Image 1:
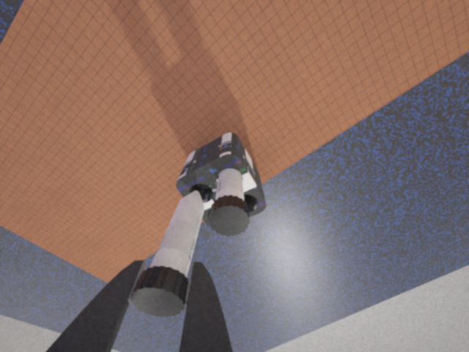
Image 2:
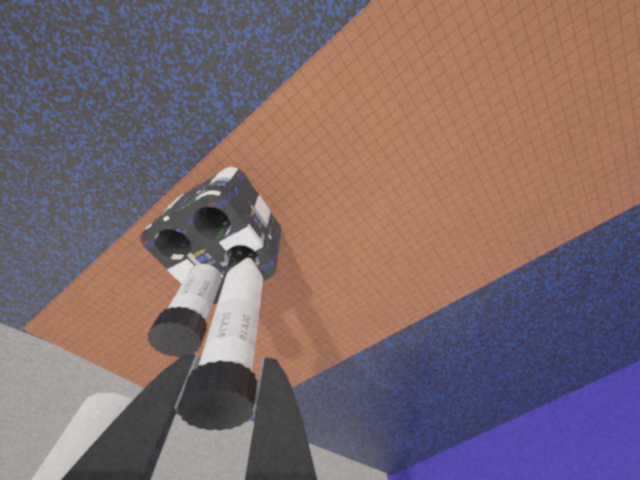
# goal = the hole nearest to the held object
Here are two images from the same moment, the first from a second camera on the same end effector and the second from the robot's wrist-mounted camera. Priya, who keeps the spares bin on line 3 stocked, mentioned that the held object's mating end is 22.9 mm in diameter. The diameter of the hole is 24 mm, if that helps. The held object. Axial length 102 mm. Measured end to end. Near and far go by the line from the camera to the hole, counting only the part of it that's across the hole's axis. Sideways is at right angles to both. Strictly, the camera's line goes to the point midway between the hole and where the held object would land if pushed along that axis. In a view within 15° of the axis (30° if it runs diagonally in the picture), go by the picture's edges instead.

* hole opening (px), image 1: [201, 193]
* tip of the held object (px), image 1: [196, 193]
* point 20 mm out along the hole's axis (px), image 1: [198, 206]
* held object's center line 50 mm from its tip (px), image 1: [182, 231]
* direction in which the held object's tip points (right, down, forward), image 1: [0.05, -0.50, 0.87]
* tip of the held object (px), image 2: [248, 261]
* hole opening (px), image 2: [241, 258]
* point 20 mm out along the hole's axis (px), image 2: [236, 276]
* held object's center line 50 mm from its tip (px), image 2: [237, 313]
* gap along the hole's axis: 1 mm
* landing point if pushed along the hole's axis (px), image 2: [248, 260]
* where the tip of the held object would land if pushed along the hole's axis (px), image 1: [196, 192]
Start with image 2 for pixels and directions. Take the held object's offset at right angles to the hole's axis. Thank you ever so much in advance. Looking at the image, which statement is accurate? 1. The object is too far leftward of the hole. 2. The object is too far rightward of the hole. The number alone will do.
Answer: 2
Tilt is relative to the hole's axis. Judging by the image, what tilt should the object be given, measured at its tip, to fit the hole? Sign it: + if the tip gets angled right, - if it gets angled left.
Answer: 2°
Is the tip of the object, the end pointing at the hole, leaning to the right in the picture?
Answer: No
